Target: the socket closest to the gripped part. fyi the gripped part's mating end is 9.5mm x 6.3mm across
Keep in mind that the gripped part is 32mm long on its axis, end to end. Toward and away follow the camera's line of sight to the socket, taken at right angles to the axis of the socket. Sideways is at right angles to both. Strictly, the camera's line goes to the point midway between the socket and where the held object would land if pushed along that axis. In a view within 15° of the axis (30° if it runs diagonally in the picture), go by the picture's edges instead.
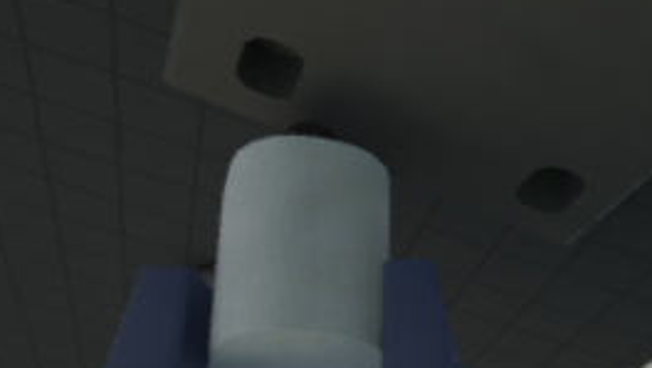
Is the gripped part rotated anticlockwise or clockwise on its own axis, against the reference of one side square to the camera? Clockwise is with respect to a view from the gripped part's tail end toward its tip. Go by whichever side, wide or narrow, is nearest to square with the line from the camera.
Clockwise

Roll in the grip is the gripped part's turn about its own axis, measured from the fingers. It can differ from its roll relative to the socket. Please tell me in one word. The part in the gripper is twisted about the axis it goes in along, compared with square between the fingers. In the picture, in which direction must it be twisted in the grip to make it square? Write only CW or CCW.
CCW

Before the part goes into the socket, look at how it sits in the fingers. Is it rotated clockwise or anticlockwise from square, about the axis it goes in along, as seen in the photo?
It's rotated clockwise from square.

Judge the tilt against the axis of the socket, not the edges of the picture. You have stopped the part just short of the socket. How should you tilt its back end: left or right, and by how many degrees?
Left, 12°

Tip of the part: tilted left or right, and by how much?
Left by 12°

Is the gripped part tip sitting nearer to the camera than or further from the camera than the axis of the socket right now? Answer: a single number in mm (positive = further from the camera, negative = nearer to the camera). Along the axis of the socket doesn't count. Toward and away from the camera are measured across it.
7.8

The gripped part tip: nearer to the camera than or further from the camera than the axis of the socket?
Further

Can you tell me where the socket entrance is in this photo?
x=270, y=70

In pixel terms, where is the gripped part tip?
x=308, y=142

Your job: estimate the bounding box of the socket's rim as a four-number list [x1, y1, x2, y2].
[236, 38, 304, 99]

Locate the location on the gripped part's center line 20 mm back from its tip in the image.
x=300, y=280

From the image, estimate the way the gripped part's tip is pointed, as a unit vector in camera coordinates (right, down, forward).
[-0.03, -0.91, 0.40]

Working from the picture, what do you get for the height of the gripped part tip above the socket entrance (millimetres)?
2.6

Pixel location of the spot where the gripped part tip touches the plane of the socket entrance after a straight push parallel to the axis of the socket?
x=313, y=126

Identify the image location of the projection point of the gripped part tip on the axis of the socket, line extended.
x=264, y=86

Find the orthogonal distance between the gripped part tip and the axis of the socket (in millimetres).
10.7
